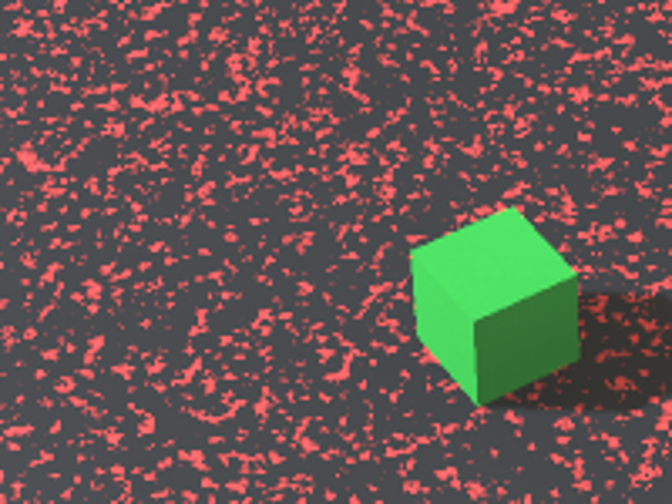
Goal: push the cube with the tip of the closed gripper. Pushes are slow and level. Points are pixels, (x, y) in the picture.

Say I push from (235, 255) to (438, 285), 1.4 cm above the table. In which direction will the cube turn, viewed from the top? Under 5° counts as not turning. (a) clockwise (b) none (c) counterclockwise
b
